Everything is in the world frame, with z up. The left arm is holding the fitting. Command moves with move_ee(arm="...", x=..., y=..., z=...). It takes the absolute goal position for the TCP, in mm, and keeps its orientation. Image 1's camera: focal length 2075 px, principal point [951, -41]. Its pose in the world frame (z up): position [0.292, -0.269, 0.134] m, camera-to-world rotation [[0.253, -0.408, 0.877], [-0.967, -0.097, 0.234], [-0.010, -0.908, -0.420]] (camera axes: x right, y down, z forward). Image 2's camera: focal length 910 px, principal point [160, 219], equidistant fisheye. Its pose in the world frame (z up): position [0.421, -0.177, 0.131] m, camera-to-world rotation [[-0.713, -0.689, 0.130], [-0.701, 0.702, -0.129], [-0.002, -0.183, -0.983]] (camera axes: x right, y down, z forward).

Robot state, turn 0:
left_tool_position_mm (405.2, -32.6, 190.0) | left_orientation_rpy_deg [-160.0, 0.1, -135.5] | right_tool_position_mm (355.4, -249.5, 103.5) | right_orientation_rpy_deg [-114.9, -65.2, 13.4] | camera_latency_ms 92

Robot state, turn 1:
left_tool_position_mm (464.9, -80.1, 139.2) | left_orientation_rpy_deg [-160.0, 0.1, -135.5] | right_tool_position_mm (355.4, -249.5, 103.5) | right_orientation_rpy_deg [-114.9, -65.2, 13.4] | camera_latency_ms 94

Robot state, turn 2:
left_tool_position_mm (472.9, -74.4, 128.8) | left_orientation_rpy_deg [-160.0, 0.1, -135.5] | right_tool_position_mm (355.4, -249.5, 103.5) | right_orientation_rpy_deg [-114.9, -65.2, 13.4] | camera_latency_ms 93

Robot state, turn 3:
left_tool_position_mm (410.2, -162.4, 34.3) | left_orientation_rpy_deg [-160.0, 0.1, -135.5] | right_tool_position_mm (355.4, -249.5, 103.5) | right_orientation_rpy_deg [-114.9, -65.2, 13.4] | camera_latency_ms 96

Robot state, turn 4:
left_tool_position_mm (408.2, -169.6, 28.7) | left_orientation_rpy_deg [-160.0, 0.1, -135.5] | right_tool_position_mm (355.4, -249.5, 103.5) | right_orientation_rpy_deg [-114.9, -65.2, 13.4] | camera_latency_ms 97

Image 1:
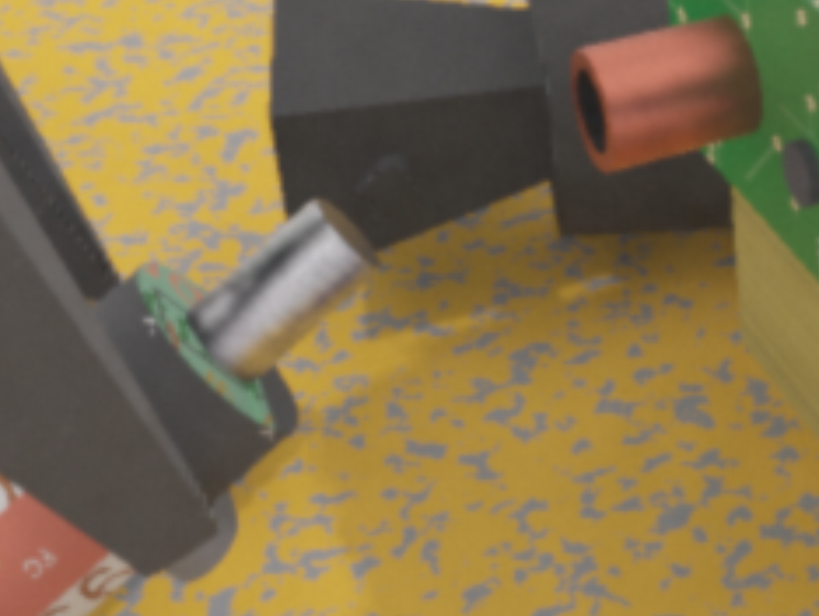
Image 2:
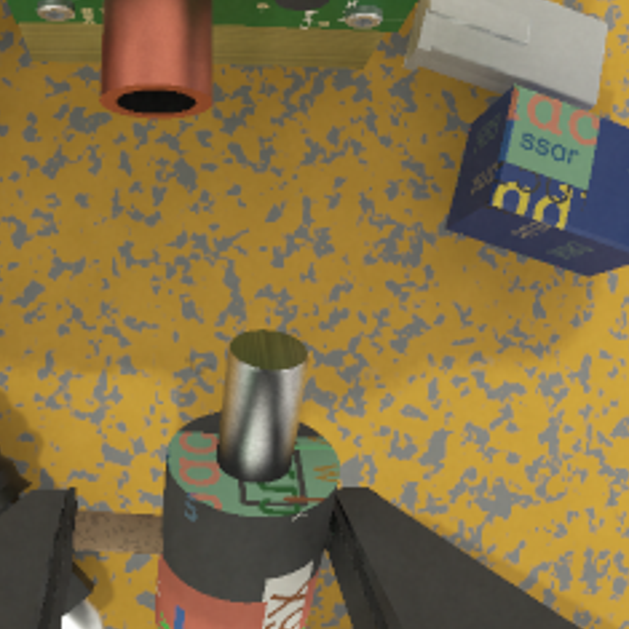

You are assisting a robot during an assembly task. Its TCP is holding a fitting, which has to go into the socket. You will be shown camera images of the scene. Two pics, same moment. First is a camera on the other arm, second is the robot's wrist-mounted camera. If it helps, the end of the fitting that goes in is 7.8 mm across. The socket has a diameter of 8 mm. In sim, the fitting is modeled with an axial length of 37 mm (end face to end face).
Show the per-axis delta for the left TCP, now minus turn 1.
(-56.7, -89.5, -110.5)
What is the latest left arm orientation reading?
[-160.0, 0.1, -135.5]
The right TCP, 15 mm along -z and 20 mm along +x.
move_ee(arm="right", x=375.4, y=-249.5, z=88.5)
